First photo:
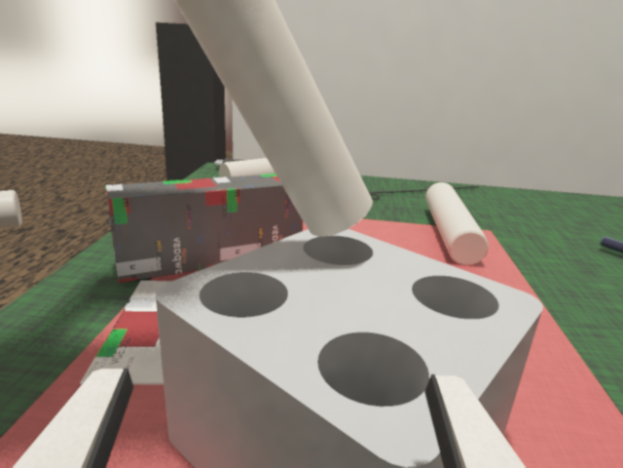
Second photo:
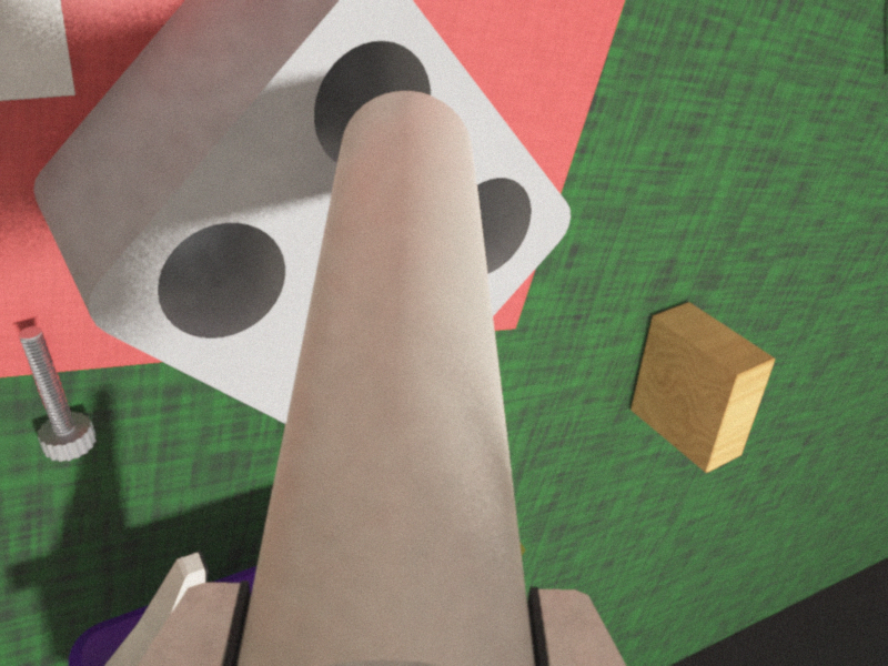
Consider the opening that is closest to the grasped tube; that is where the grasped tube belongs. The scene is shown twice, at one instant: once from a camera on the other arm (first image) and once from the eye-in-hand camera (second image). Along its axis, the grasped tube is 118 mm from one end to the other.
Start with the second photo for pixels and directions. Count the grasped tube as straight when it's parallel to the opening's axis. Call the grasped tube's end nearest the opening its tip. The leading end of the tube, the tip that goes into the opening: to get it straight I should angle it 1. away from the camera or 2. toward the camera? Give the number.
2

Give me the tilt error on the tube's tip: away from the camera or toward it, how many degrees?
Away from the camera, 24°

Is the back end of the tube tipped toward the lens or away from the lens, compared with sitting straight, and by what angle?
Toward the lens, 24°

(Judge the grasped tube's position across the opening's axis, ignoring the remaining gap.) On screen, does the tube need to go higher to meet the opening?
Yes

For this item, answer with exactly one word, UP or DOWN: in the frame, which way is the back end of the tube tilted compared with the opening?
DOWN

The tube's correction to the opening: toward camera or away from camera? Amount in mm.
Toward camera, 1.8 mm.

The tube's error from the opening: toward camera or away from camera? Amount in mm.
Away from camera, 1.8 mm.
